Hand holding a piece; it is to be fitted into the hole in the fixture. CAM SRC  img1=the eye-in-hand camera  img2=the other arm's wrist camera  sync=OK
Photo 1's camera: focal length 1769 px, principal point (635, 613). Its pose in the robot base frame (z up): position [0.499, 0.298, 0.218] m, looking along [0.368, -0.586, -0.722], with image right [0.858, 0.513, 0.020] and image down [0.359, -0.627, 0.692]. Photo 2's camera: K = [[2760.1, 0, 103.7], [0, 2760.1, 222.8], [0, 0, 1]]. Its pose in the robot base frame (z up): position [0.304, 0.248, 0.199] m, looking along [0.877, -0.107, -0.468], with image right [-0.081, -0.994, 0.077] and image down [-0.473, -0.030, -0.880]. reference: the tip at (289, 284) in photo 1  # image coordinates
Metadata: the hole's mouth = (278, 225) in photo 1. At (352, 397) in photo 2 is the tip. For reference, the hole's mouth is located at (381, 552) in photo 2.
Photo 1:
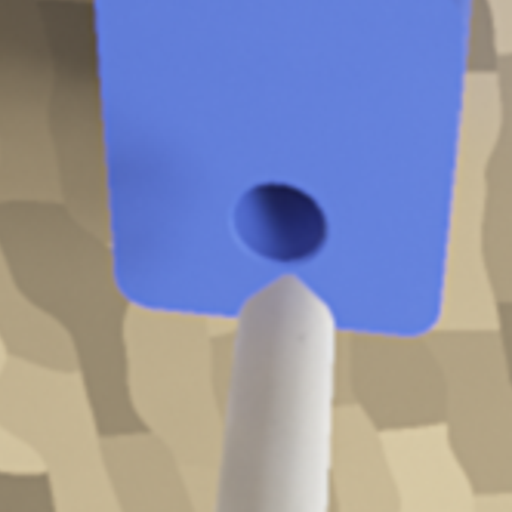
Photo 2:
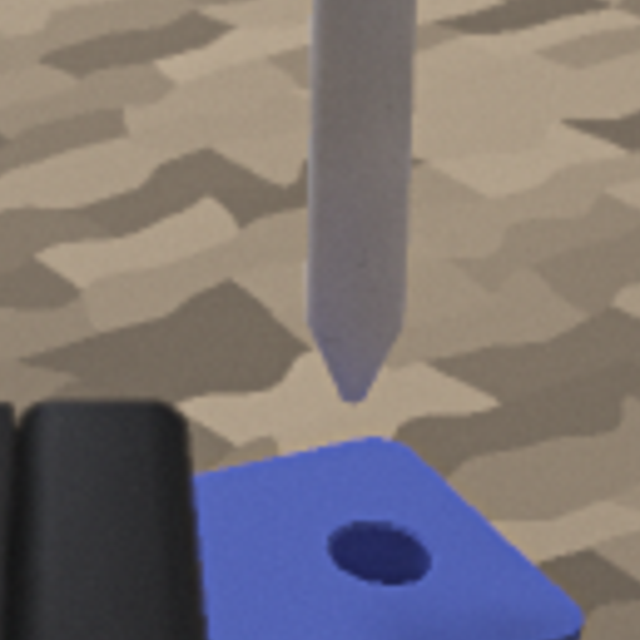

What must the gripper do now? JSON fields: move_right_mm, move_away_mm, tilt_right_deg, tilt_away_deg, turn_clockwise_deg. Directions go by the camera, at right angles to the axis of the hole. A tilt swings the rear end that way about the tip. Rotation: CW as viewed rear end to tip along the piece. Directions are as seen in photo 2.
{"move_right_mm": 4.9, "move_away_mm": -0.3, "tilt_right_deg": 6, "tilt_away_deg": -1, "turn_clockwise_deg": 0}
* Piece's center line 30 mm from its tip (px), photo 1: (275, 456)
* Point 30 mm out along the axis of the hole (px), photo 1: (239, 389)
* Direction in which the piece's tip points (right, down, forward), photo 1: [-0.11, -0.65, 0.75]
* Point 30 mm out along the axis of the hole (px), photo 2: (422, 282)
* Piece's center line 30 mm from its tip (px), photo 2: (361, 105)
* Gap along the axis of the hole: 16.6 mm
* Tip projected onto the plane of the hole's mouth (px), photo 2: (332, 542)
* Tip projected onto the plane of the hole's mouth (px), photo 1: (307, 198)
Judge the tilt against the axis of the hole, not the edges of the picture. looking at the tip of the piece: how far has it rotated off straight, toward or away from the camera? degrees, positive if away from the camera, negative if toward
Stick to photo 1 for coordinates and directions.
+4°
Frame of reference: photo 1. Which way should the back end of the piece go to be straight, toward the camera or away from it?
Away from the camera, by 4°.
